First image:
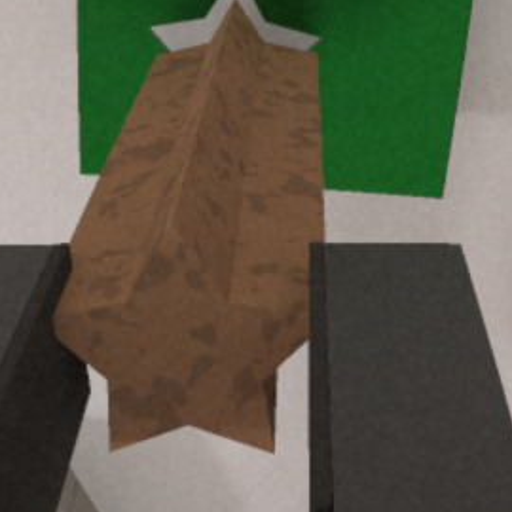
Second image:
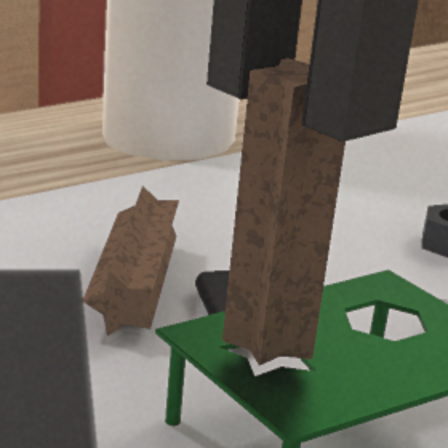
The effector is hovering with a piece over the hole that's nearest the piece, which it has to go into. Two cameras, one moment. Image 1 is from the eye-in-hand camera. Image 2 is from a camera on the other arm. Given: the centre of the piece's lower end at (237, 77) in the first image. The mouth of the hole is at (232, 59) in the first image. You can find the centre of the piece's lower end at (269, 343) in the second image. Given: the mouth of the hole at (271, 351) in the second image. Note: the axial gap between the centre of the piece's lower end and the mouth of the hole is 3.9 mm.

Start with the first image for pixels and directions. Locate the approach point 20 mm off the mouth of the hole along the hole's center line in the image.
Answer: (223, 98)

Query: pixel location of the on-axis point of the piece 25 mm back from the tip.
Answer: (226, 131)

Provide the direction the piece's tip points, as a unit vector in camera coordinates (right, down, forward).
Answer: [0.00, -0.53, 0.85]

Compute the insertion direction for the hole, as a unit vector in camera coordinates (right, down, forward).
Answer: [0.00, -0.53, 0.85]

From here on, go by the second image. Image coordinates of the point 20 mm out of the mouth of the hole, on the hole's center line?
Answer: (279, 292)

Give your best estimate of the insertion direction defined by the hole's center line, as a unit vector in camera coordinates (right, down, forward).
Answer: [0.00, 0.86, 0.50]

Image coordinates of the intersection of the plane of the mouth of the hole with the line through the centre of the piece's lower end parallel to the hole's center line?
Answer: (268, 354)

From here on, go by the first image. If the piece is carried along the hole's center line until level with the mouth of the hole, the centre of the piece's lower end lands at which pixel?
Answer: (238, 70)

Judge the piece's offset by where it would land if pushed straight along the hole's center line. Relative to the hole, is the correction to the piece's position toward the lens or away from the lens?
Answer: Toward the lens

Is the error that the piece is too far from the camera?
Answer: Yes

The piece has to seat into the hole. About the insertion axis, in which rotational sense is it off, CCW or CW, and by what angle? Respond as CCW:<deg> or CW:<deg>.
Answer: CCW:4.5

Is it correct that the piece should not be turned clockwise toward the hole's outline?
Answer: No
